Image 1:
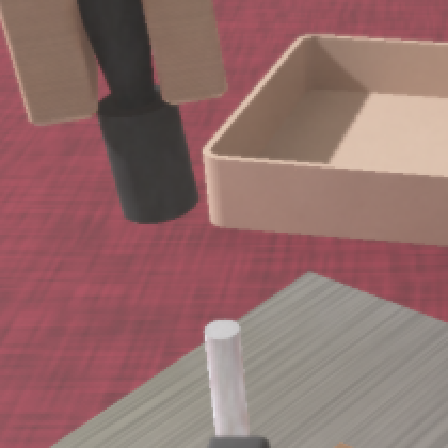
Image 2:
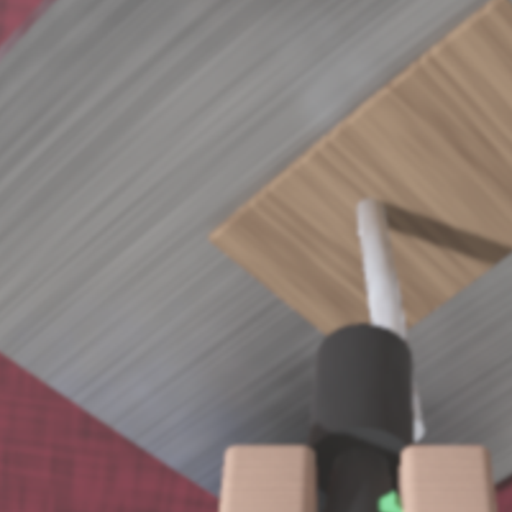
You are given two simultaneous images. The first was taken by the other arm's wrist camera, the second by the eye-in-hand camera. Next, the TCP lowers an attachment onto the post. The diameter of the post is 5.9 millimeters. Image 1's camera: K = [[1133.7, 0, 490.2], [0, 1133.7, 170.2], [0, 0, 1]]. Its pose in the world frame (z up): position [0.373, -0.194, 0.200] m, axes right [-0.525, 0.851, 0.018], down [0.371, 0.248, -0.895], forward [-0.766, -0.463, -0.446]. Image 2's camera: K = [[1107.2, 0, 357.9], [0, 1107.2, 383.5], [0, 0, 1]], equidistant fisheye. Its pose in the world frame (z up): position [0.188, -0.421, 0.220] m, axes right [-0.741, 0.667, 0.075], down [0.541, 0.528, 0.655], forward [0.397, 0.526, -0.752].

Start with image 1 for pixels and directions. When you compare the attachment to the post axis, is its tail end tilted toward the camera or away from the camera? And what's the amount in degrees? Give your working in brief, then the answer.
Leading end at (161, 205)
30 mm back along its center line: (124, 54)
If it were straight, that would be at (142, 51)
The difference has a component of 0.0 px away from the camera
At about 2.0 px/mm, that's 0.0 / 2.0 = 0.0 mm
Its tail end leans asin(0.0 / 30) = 0° that way
Answer: 0°

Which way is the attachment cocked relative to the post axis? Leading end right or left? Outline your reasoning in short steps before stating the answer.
Leading end at (161, 205)
30 mm back along its center line: (124, 54)
If it were straight, that would be at (142, 51)
The difference has a component of 17.9 px left
At about 6.08 px/mm, that's 17.9 / 6.08 = 2.9 mm
Its tail end leans asin(2.9 / 30) = 6° that way, so its leading end points right
Answer: Right

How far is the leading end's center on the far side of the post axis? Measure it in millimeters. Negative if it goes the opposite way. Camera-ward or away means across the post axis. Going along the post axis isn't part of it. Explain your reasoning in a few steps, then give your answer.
Image 1: leading end at (161, 205), post at (222, 329)
Image 2: leading end at (364, 360), post at (405, 431)
Let g be the gap along the axis, d the offset away from image 1's camera, and s the offset to the right in image 1
s ≈ -7.8 mm
In image 1 it looks 23.9 mm out along the axis: 0.83 g + 0.55 d + 0.01 s = 23.9
In image 2 it looks -10.9 mm out along the axis: 0.69 g - 0.71 d + 0.1 s = -10.9
Solving: g = 11.8 mm, d = 25.7 mm
Answer: 25.7
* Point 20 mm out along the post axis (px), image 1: (211, 227)
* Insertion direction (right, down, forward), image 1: [-0.02, 0.89, 0.45]
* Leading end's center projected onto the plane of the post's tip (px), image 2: (358, 310)
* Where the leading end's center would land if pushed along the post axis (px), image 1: (168, 260)
